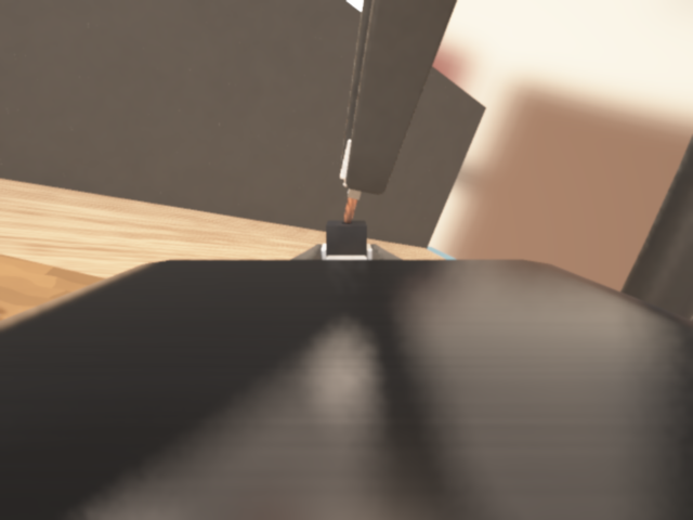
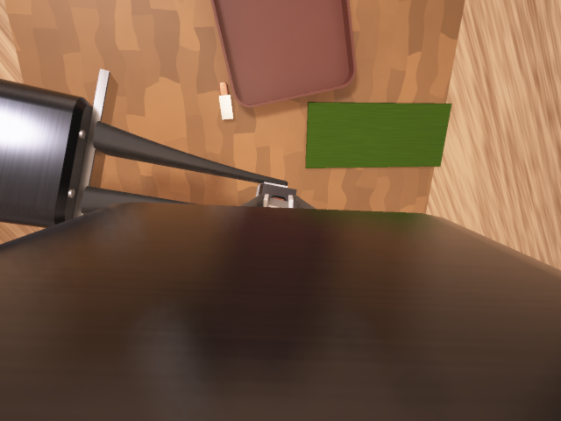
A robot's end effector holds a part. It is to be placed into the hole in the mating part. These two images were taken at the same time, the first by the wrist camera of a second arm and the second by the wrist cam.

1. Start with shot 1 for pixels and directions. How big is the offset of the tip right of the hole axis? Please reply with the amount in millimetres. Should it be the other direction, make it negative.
0.4

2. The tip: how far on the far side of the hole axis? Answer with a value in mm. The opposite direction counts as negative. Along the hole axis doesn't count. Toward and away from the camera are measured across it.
0.0

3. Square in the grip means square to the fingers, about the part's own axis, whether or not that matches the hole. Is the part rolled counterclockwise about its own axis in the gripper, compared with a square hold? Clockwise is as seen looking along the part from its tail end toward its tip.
no

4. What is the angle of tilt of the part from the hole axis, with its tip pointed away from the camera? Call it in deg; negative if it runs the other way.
12

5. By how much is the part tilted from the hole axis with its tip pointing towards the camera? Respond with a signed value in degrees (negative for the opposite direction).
-12

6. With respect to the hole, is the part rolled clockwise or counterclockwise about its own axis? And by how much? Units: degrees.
clockwise, 1°

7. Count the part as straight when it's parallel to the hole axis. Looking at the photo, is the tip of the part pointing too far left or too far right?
It's pointing too far left.

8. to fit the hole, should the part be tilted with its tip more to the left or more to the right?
right
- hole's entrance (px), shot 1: (346, 222)
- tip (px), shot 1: (347, 220)
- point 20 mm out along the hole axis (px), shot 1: (346, 178)
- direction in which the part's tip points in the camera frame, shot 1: [-0.23, 0.89, 0.39]
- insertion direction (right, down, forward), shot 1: [0.00, 0.98, 0.20]
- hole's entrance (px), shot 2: (278, 199)
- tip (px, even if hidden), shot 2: (278, 200)
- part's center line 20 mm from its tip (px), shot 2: (278, 206)
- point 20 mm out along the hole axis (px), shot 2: (286, 199)
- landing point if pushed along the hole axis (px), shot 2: (278, 200)
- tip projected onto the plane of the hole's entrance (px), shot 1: (347, 222)
